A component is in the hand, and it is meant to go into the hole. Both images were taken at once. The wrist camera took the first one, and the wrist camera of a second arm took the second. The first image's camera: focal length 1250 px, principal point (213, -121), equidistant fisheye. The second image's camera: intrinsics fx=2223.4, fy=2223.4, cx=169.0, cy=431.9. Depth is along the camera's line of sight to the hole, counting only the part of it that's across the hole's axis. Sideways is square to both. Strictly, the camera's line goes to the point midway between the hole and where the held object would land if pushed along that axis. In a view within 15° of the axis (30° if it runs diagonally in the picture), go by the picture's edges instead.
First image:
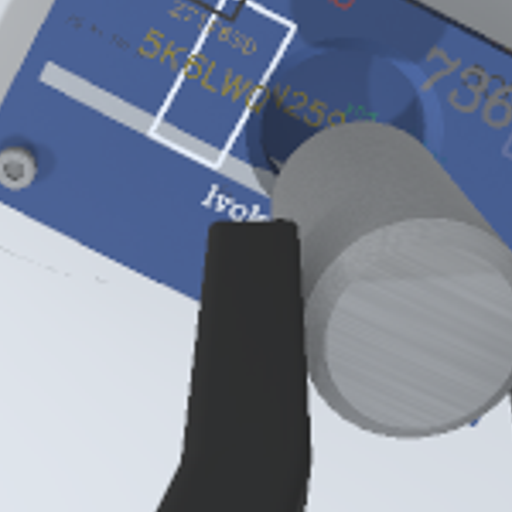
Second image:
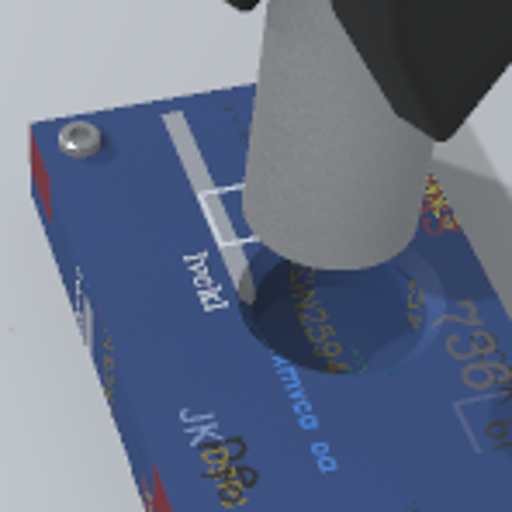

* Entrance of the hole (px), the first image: (345, 134)
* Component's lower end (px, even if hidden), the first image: (357, 203)
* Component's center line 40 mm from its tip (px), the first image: (418, 325)
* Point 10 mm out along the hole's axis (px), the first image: (353, 156)
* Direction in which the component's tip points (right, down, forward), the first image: [-0.02, -0.01, 1.00]
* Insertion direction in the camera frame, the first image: [0.00, -0.06, 1.00]
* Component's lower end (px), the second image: (328, 219)
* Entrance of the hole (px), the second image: (341, 298)
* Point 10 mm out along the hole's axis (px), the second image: (348, 240)
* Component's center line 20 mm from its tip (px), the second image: (350, 87)
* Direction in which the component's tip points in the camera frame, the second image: [-0.07, 0.66, 0.75]
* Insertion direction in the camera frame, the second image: [-0.02, 0.65, 0.76]
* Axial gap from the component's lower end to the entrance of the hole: 16.0 mm
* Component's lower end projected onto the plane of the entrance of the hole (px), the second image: (318, 313)
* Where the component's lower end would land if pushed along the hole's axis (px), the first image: (343, 164)

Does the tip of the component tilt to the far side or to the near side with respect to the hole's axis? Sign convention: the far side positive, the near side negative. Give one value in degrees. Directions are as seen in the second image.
-1

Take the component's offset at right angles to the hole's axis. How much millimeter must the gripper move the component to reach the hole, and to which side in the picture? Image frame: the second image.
2.6 mm to the right

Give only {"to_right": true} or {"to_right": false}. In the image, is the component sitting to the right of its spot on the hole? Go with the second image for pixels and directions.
{"to_right": false}

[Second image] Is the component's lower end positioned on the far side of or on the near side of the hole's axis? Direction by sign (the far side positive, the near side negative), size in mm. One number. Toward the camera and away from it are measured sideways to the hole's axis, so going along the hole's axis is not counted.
-3.1

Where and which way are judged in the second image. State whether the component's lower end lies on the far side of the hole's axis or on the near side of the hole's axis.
Near side

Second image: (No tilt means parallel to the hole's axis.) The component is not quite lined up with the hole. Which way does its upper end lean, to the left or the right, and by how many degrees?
To the right, 3°

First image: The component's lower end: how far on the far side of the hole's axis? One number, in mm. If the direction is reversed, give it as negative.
+3.8

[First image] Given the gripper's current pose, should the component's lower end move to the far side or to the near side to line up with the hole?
Near side
